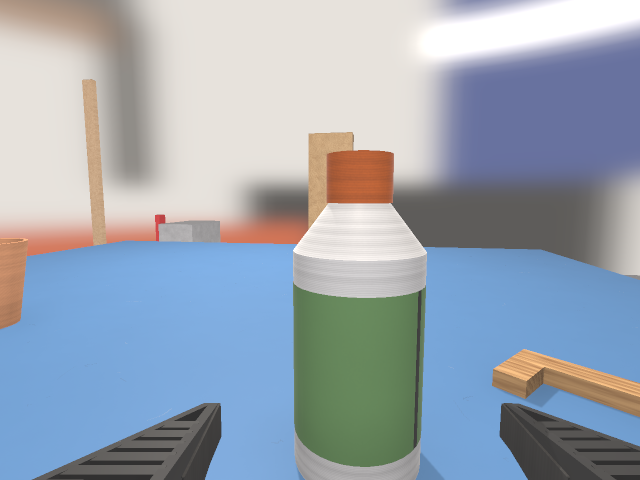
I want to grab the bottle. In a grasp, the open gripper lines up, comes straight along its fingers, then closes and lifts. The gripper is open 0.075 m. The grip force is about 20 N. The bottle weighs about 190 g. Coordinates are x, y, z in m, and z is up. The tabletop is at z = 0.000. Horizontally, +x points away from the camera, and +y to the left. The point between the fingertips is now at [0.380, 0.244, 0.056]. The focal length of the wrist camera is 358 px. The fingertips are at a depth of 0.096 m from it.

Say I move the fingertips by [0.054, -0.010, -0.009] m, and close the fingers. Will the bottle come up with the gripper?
Yes

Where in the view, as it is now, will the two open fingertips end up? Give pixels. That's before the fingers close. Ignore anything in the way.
[281, 360] and [459, 360]

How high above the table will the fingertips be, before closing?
0.047 m

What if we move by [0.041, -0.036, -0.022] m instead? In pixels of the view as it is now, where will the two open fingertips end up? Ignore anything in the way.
[345, 409] and [537, 409]

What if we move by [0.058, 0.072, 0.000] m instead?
[89, 337] and [264, 337]

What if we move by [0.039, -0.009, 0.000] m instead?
[274, 356] and [473, 356]

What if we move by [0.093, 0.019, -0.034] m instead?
[235, 373] and [375, 373]

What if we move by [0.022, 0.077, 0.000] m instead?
[4, 379] and [232, 379]
